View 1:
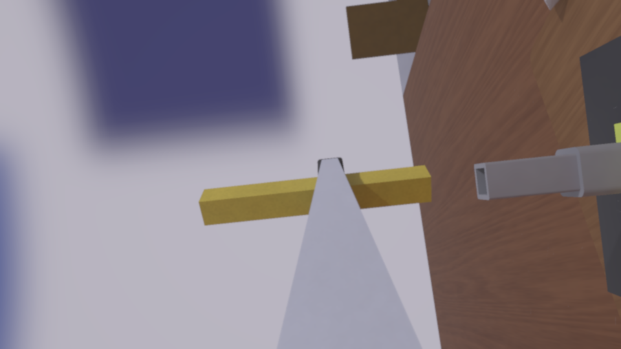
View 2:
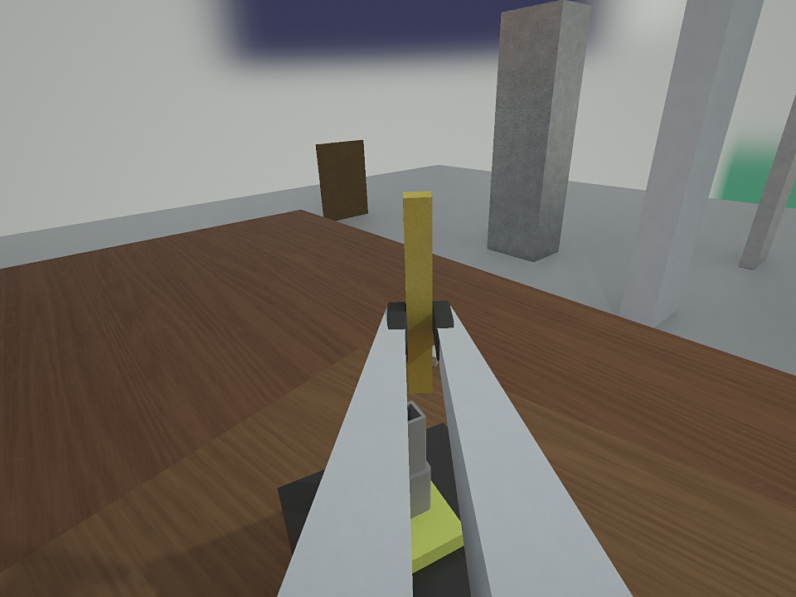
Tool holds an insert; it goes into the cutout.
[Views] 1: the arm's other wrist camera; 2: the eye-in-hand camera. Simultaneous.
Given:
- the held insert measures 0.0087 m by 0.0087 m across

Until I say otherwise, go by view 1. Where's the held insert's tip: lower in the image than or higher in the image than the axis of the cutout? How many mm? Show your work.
Tip at (427, 183), cutout at (481, 181)
Gap along the axis ≈ 19.3 mm
Pushed straight in, it lands at (490, 176)
Its miss has a component of 3.8 px toward the top of the picture
Scale that way ≈ 3.1 px/mm
Offset = 3.8 / 3.1 = 1.2 mm
Answer: 1.2 mm higher
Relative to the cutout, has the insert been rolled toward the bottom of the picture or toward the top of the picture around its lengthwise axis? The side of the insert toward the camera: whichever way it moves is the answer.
Down
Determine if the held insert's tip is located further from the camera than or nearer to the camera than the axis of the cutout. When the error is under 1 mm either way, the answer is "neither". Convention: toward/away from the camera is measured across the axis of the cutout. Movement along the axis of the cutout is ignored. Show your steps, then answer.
View 1: tip at (427, 183), cutout at (481, 181)
View 2: tip at (420, 385), cutout at (406, 413)
Let g be the gap along the axis, d the offset away from view 1's camera, and s the offset downward in view 1
s ≈ -1.2 mm
In view 1 it looks 15.7 mm out along the axis: 0.95 g + 0.3 d = 15.7
In view 2 it looks 5.3 mm across the axis (right is positive): -0.47 d - 0.88 s = 5.3
Solving: g = 19.4 mm, d = -9.0 mm
Answer: Nearer
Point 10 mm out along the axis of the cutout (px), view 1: (451, 184)
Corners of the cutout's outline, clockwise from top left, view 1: (475, 168), (484, 167), (487, 195), (478, 194)
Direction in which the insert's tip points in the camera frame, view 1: [0.99, -0.11, -0.05]
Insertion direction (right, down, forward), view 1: [0.99, -0.10, -0.05]
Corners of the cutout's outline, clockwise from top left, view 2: (392, 410), (411, 403), (421, 416), (402, 423)
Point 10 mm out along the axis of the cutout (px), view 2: (406, 393)
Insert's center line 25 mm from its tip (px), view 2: (419, 328)
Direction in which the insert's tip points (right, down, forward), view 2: [0.04, 0.90, 0.43]
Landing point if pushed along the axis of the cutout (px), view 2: (420, 425)
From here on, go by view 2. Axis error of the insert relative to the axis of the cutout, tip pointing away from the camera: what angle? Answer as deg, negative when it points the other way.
0
